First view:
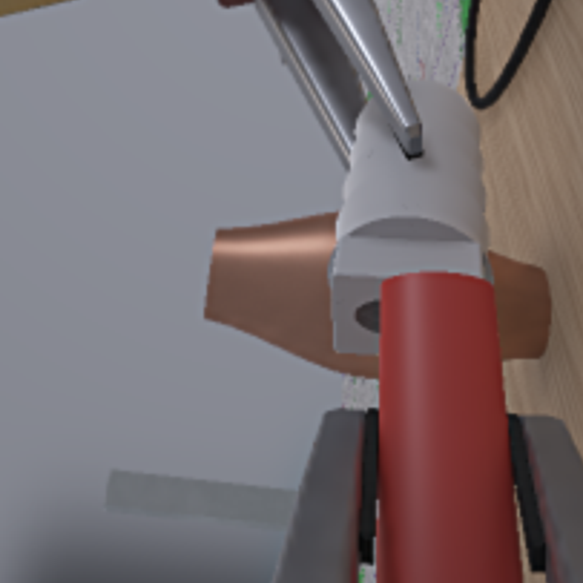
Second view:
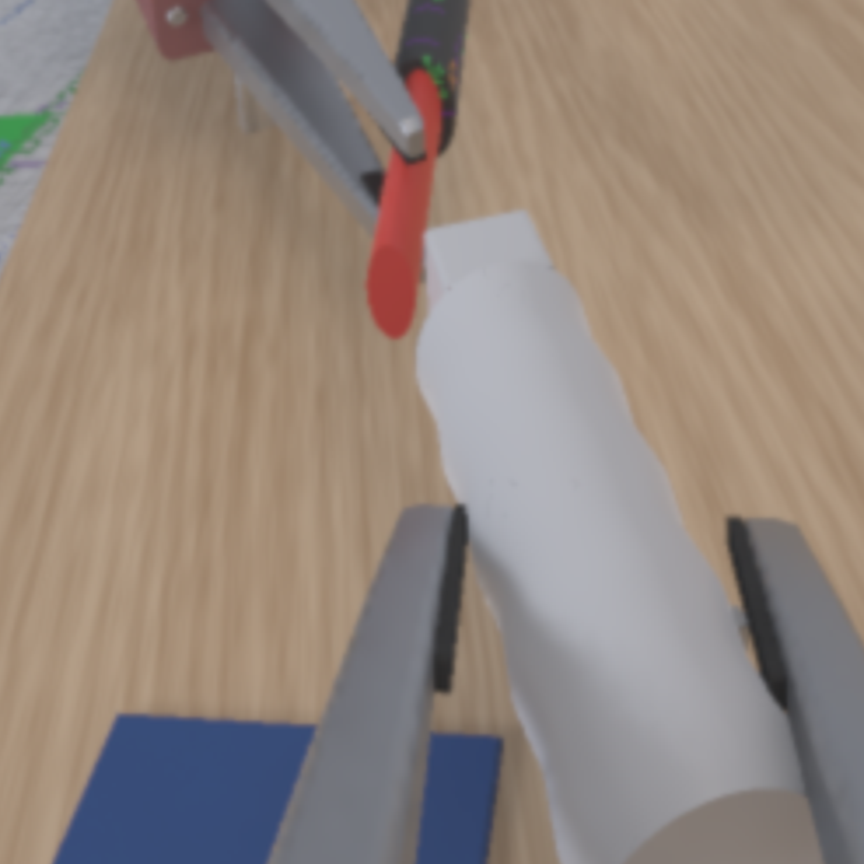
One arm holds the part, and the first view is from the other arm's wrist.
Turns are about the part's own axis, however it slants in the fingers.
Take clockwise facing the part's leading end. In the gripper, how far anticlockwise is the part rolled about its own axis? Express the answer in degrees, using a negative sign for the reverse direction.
0
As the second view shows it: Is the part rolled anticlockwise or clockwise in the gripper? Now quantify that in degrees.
0 degrees
